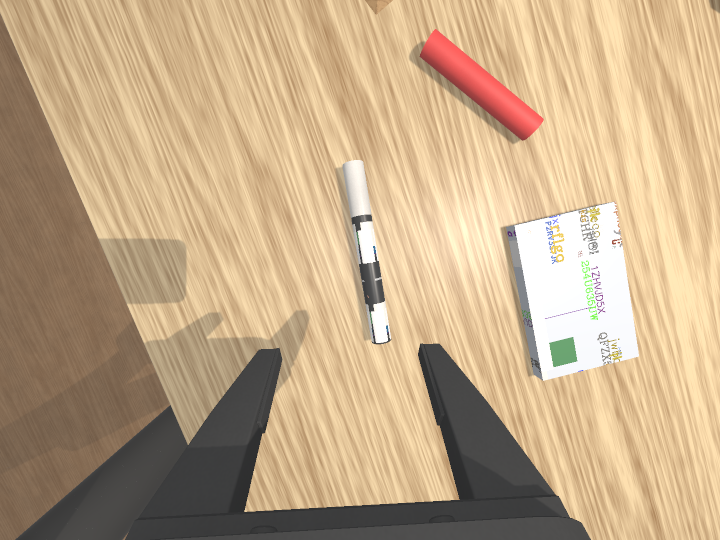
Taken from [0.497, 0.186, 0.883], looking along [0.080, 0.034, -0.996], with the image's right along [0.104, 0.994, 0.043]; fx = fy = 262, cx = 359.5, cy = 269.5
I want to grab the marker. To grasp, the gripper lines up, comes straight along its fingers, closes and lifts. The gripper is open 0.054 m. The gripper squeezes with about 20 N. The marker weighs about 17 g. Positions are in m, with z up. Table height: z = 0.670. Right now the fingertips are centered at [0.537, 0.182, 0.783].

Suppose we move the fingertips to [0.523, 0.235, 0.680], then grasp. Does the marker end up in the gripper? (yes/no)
no
